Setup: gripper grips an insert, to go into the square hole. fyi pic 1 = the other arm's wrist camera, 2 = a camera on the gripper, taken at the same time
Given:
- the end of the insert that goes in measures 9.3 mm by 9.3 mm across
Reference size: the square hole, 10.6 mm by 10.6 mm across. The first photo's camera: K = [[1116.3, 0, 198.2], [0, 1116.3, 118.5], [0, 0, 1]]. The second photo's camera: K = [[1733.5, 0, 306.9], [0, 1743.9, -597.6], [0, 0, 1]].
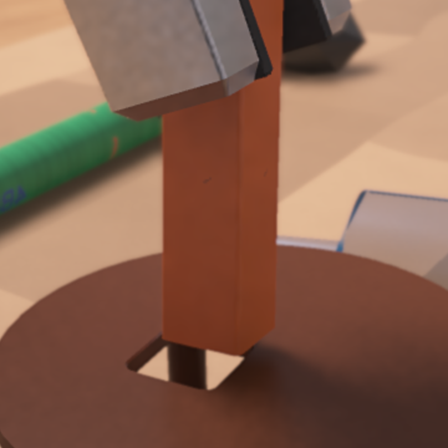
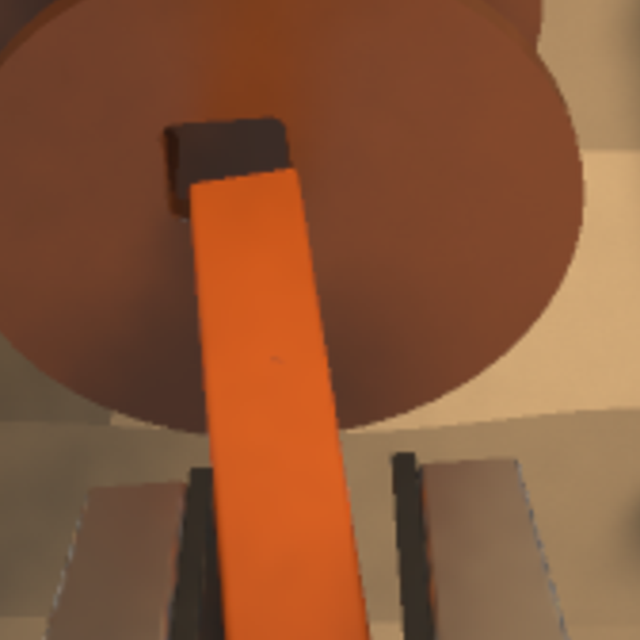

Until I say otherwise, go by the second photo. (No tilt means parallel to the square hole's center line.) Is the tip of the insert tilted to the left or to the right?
The tip is tilted to the left.
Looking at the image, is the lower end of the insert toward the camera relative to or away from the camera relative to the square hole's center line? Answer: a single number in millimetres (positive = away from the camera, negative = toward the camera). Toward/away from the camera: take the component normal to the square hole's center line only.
3
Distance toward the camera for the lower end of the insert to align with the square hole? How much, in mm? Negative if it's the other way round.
3
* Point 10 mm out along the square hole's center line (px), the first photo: x=187, y=270
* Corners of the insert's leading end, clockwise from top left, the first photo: x=159, y=338, x=202, y=308, x=277, y=325, x=238, y=357
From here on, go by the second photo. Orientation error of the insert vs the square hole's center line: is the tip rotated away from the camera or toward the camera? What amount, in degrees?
Away, 1 degree
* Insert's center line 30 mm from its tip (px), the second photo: x=288, y=561
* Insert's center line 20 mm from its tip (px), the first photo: x=221, y=149
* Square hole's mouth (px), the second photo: x=227, y=170
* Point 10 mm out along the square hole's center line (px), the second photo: x=224, y=267
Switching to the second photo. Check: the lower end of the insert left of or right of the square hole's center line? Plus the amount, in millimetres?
Right, 2 mm
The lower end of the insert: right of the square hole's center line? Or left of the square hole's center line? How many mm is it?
Right, 2 mm
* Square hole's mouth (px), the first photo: x=190, y=355
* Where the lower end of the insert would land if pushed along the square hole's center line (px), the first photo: x=219, y=354
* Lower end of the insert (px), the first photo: x=219, y=332
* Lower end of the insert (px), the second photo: x=247, y=218
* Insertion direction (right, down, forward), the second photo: [-0.02, -0.37, 0.93]
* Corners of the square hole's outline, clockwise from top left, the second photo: x=159, y=126, x=284, y=118, x=292, y=212, x=171, y=221
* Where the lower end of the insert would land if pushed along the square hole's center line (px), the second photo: x=247, y=193
